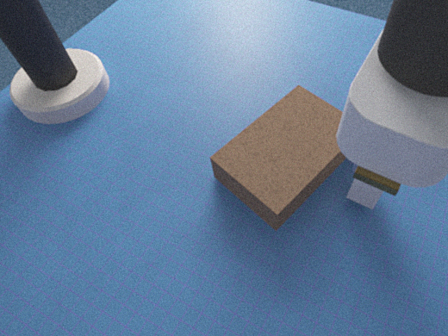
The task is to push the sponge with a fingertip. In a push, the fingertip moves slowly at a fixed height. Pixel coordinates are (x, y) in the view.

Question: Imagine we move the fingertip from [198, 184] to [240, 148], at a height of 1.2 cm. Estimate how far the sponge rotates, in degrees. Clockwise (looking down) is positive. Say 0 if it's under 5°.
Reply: 19
